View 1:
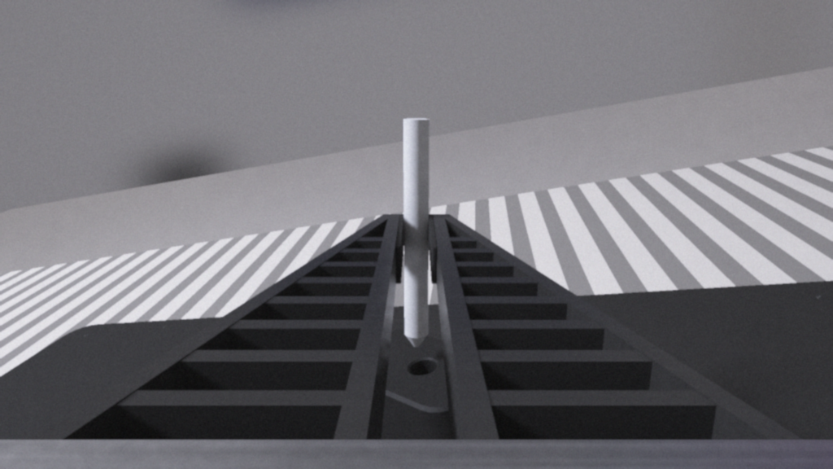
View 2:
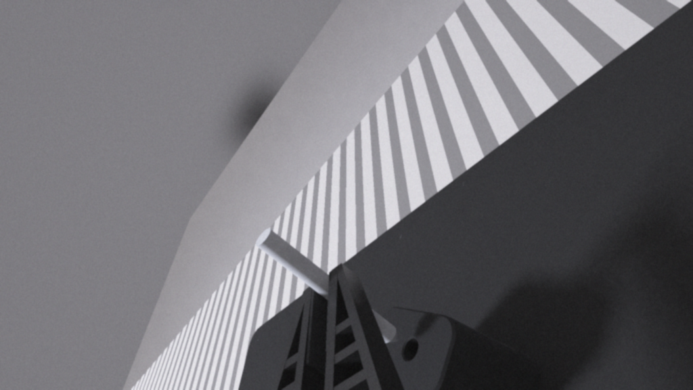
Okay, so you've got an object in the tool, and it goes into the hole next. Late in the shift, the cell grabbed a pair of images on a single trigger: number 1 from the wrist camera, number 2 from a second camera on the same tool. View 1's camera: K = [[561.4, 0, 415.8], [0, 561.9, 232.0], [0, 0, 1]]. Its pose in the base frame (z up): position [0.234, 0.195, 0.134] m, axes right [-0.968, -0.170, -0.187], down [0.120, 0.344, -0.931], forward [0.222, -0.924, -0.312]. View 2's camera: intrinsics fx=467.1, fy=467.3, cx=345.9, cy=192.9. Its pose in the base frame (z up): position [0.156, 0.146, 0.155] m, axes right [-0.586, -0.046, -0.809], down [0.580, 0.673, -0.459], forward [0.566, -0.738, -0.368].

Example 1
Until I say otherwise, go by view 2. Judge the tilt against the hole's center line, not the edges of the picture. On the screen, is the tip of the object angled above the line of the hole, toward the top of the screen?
No
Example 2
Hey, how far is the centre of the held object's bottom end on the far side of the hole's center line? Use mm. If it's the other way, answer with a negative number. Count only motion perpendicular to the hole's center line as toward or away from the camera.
2.3
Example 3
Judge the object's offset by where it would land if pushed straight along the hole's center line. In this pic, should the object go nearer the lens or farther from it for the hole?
Nearer
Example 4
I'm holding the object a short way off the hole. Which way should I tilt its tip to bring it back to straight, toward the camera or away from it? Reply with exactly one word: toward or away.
toward
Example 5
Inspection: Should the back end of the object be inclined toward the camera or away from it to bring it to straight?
The back end should be inclined 4° away from the camera.
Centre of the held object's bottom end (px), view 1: (416, 346)
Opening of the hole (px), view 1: (422, 366)
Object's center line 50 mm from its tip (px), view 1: (416, 178)
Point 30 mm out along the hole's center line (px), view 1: (403, 273)
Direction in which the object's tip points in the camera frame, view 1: [0.00, 0.97, 0.25]
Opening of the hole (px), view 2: (410, 348)
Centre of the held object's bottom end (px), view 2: (396, 339)
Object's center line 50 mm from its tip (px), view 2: (299, 265)
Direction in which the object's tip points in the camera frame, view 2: [0.69, 0.62, 0.38]
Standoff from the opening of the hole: 5.6 mm
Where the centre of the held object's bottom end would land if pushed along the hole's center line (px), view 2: (407, 345)
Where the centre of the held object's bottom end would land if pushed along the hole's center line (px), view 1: (419, 362)
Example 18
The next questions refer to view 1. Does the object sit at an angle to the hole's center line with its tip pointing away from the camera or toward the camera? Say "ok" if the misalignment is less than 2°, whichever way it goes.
Toward
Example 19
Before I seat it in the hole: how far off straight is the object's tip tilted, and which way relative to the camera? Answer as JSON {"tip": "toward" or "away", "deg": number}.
{"tip": "toward", "deg": 3}
